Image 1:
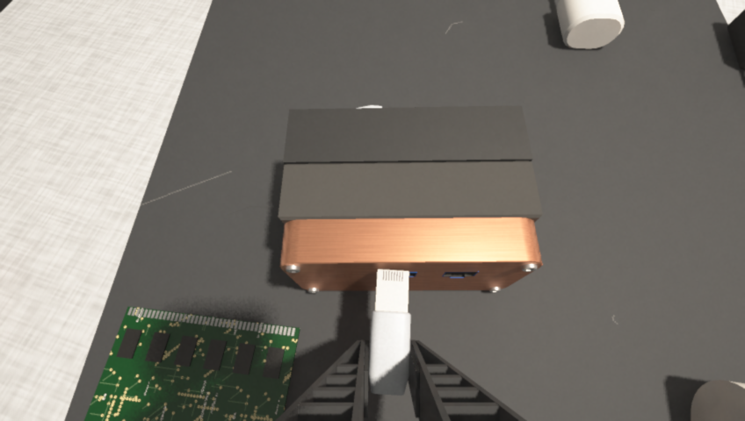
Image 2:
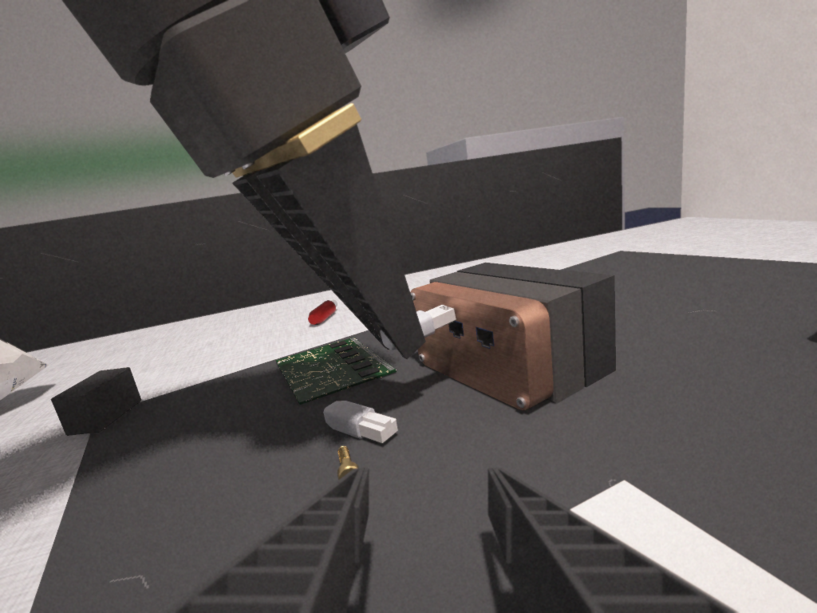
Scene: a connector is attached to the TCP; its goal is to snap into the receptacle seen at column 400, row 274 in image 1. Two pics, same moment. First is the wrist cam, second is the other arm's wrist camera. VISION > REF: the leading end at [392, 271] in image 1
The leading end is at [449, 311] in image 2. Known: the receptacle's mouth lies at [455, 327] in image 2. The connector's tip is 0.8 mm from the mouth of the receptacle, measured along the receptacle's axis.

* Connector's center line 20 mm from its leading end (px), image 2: [419, 324]
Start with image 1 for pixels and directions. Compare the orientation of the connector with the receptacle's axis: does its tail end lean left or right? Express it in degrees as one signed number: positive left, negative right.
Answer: 4
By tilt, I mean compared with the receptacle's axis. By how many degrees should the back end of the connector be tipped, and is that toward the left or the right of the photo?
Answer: 4°, toward the right.
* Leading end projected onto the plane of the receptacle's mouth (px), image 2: [450, 311]
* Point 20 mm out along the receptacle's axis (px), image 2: [427, 338]
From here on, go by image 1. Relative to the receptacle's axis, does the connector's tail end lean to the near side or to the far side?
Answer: Far side
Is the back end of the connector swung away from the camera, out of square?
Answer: Yes
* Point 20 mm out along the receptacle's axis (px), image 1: [401, 326]
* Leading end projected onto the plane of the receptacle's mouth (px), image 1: [392, 269]
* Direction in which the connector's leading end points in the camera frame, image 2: [0.84, -0.36, 0.40]
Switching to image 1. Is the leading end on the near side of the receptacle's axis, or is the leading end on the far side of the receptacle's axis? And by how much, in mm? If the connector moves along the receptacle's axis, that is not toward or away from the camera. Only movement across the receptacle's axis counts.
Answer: 9 mm to the near side
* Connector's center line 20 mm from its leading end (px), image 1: [390, 326]
